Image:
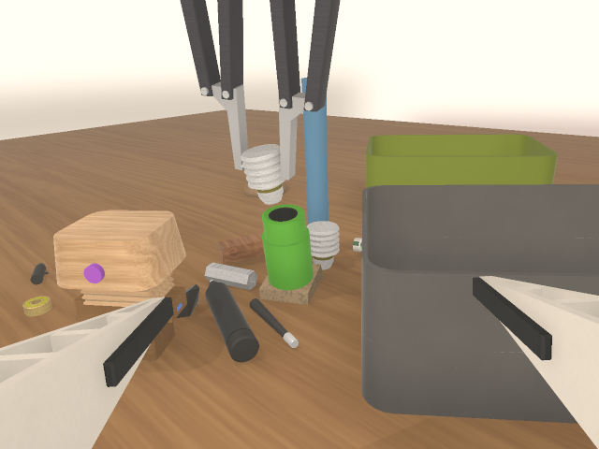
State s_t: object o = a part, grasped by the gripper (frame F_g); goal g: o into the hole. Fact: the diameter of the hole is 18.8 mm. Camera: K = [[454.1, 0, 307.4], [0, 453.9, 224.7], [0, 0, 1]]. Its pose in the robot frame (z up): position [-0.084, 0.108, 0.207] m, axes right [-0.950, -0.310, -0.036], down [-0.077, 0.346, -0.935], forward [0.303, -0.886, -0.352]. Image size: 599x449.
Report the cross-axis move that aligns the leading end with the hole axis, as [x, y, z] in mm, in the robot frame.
[-6.1, 0.1, 0.0]
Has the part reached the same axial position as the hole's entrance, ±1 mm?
no
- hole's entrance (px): [283, 214]
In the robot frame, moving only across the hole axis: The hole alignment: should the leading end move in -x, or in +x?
-x
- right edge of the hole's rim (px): [297, 212]
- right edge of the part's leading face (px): [281, 198]
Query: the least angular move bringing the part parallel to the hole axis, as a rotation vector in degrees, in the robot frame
[-1, -6, 1]
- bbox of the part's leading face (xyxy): [264, 196, 281, 204]
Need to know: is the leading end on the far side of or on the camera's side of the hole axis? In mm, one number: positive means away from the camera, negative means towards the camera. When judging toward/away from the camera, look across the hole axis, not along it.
3
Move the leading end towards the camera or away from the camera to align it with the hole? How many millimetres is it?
towards, 3 mm
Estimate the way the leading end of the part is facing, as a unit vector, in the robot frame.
[-0.11, -0.15, -0.98]
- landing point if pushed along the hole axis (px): [274, 213]
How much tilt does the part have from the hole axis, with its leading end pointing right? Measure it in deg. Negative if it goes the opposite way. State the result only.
6
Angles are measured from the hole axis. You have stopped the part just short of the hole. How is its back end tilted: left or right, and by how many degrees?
Left, 6°
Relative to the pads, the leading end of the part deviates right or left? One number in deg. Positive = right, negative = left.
12
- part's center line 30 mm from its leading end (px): [262, 157]
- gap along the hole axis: 9 mm
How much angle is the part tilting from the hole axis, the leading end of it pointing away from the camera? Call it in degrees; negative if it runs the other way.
-3
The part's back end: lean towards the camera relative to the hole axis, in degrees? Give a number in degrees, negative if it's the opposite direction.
-3
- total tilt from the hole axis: 7 deg
